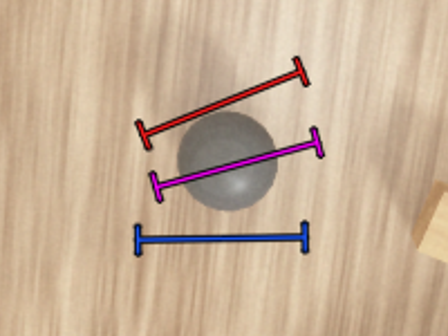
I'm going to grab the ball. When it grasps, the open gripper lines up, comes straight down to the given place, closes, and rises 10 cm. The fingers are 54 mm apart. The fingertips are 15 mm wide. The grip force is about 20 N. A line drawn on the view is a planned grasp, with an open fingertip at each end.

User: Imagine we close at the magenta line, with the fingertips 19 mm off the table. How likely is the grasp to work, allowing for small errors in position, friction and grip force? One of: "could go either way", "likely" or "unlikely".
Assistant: likely
